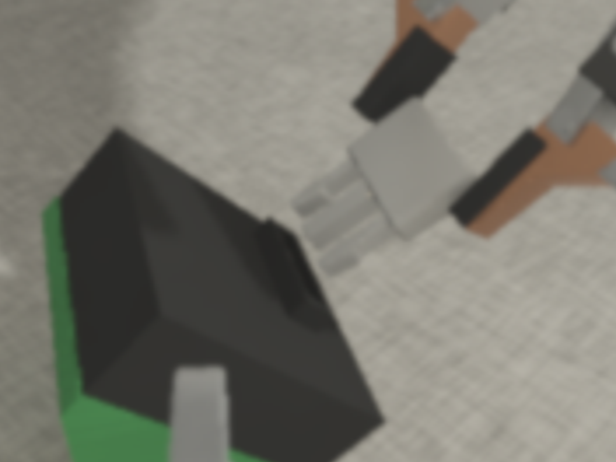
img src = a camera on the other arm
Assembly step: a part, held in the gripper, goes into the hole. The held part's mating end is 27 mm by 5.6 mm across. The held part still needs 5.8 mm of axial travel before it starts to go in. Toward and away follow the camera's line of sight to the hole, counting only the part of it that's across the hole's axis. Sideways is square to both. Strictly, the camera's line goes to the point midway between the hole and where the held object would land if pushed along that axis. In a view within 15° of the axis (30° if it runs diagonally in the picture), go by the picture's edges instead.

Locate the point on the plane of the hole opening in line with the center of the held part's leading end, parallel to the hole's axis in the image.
(292, 255)
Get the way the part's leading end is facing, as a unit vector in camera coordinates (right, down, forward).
[-0.79, 0.54, 0.30]
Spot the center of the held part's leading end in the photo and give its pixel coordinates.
(309, 239)
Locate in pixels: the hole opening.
(301, 263)
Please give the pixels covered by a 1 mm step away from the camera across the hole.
1.2
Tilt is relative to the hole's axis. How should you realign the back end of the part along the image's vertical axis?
Tilt it up
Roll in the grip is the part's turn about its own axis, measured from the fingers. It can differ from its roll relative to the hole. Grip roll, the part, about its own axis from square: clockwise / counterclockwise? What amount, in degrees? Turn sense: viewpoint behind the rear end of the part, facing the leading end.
15° clockwise
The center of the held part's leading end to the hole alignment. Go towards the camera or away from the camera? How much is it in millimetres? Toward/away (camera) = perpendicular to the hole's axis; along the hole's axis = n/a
Unclear from this view: somewhere between 8 mm towards and 4 mm away. A closer look or another angle would help.
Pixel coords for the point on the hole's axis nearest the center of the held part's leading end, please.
(318, 247)
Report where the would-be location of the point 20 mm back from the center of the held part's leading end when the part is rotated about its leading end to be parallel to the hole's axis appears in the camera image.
(371, 179)
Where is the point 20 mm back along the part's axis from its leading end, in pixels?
(380, 189)
